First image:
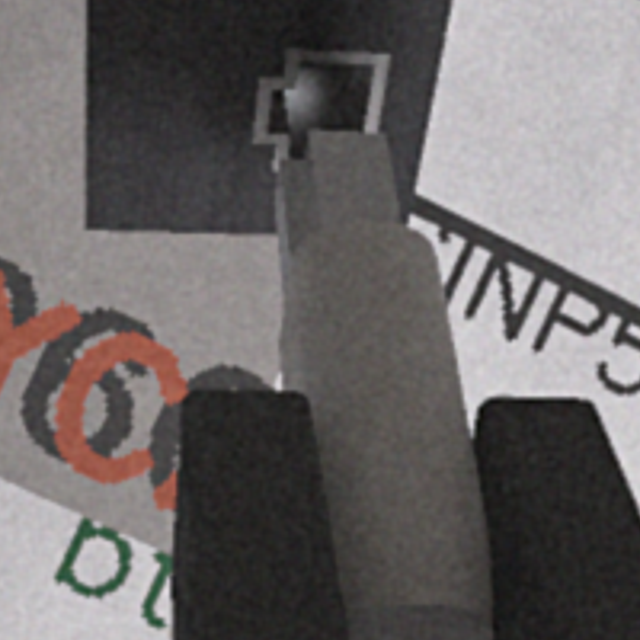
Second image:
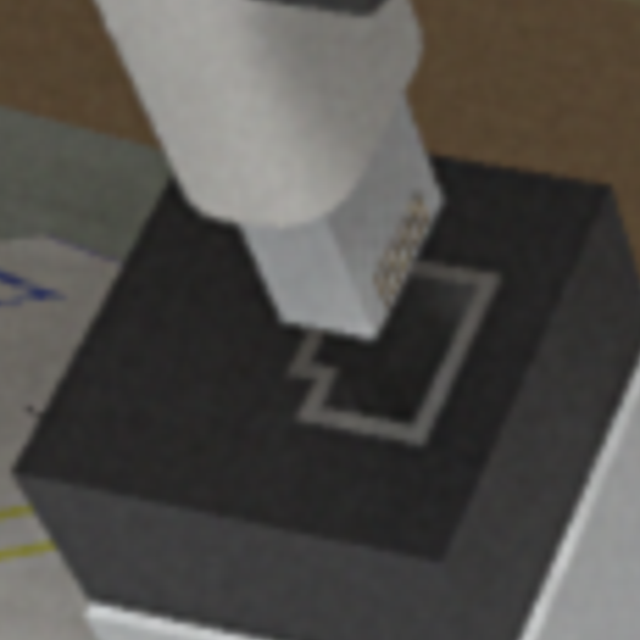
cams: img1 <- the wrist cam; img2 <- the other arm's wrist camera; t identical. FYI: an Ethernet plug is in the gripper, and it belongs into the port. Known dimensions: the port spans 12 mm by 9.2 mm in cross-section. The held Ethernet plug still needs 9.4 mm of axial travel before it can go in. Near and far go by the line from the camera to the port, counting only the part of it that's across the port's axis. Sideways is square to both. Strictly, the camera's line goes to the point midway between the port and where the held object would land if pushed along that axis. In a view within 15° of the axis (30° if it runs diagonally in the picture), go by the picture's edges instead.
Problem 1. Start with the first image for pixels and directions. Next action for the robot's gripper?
It's lined up and straight, so push it straight in.
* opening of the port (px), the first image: (330, 114)
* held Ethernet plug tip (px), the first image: (338, 180)
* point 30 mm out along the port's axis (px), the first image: (362, 352)
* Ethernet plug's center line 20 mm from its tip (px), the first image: (361, 346)
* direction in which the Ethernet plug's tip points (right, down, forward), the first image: [0.02, -0.75, 0.67]
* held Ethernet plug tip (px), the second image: (364, 262)
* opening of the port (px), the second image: (400, 346)
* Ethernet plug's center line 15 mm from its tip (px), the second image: (304, 113)
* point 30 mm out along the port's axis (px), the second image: (281, 55)
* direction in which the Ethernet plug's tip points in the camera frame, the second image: [0.13, 0.59, 0.80]
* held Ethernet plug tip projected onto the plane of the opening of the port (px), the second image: (399, 347)
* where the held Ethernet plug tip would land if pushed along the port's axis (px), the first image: (329, 114)
